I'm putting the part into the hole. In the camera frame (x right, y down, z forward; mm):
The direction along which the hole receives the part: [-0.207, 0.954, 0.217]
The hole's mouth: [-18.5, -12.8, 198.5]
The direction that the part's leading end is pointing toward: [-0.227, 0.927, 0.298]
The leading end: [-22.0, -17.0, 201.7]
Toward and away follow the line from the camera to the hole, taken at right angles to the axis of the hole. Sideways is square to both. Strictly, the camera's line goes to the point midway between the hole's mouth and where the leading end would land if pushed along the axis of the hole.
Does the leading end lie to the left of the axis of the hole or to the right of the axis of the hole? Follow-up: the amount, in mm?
Left, 4 mm

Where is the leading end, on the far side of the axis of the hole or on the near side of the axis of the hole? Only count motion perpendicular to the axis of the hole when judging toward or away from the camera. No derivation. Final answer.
Far side

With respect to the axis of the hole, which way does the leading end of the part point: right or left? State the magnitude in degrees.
Left, 1°

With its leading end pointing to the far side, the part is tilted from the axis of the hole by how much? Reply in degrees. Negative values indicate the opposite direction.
5
